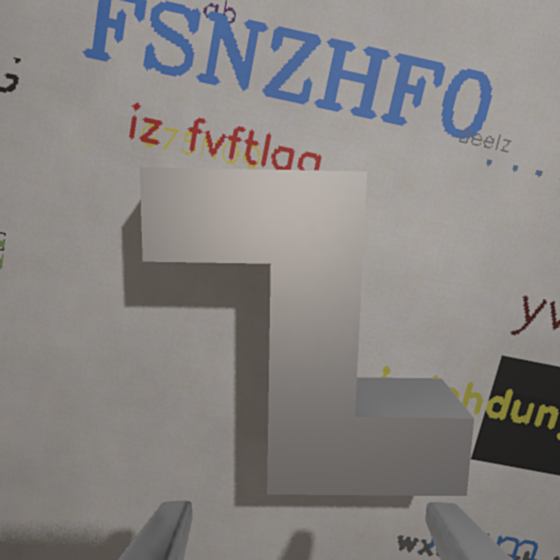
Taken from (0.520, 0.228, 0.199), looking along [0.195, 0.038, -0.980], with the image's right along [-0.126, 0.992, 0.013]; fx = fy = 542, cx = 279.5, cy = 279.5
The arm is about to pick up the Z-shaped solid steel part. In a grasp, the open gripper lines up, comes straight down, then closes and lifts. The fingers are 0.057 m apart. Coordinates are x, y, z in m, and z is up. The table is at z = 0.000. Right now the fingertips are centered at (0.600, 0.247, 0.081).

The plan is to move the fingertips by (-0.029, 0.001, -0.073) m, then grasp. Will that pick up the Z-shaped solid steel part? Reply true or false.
true

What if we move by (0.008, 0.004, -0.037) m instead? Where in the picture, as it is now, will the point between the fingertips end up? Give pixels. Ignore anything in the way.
(311, 462)

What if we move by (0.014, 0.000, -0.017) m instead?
(298, 520)

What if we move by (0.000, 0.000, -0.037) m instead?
(301, 439)

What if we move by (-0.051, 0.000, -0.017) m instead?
(332, 294)
